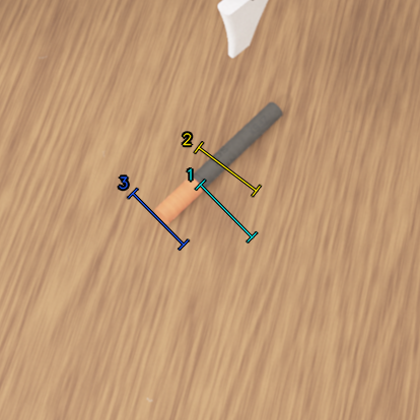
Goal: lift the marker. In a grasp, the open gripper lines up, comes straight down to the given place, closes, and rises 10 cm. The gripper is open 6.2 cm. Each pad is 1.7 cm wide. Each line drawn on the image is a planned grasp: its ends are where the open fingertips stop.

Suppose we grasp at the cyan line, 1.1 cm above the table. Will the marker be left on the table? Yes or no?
Yes
